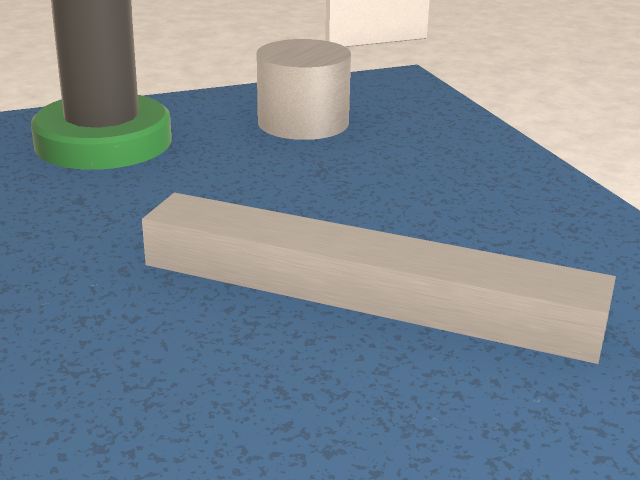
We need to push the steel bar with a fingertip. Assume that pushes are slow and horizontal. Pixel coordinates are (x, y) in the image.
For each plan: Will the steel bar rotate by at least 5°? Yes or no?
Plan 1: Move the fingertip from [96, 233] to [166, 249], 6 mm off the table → No
